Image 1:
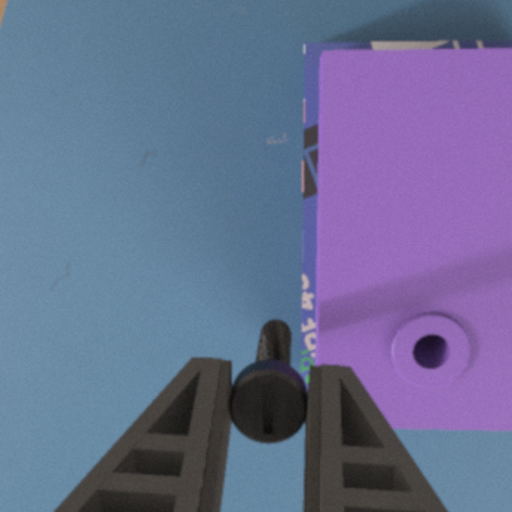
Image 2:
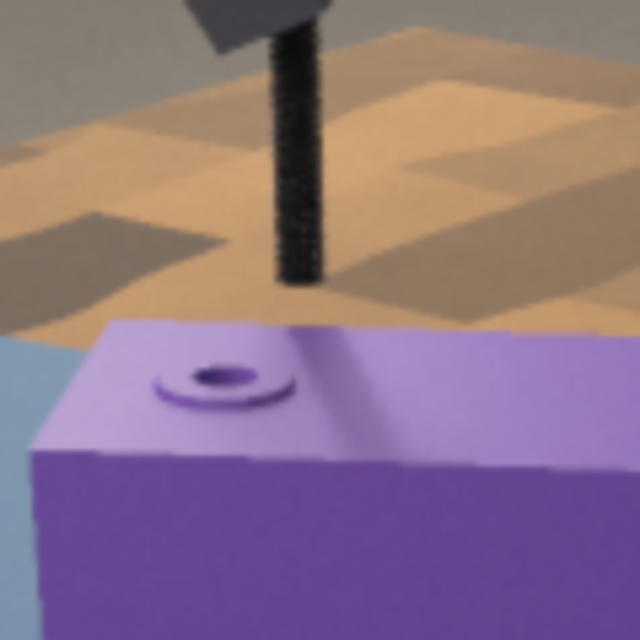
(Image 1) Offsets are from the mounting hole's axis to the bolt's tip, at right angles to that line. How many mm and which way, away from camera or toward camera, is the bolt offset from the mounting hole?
10.4 mm toward the camera.
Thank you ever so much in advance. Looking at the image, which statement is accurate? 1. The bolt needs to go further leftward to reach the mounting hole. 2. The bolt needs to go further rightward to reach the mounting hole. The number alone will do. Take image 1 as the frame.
2
